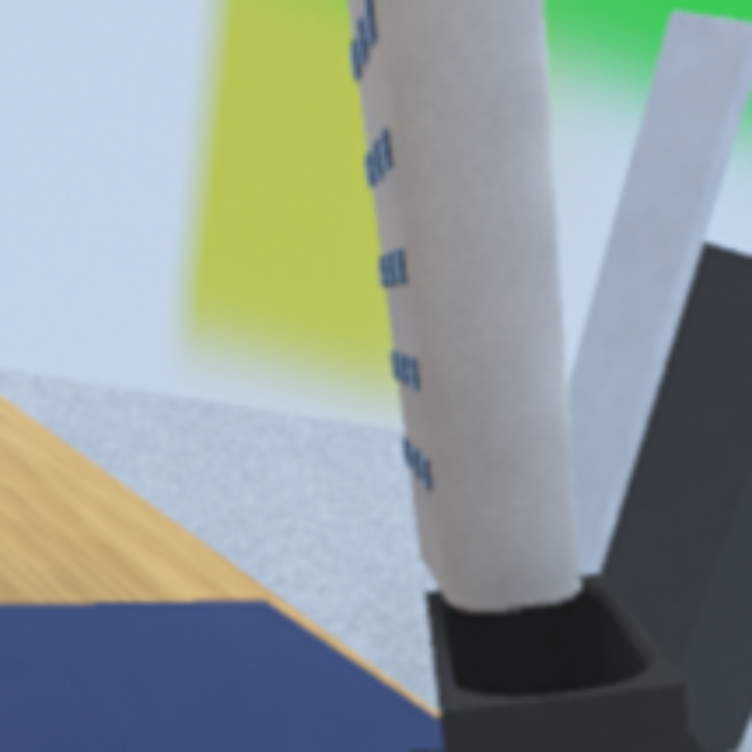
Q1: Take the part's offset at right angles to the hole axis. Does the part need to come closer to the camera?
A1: Yes.
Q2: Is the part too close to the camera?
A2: No.
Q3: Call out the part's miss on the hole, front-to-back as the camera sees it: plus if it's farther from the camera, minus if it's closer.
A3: +25.0 mm
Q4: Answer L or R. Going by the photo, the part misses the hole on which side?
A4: L
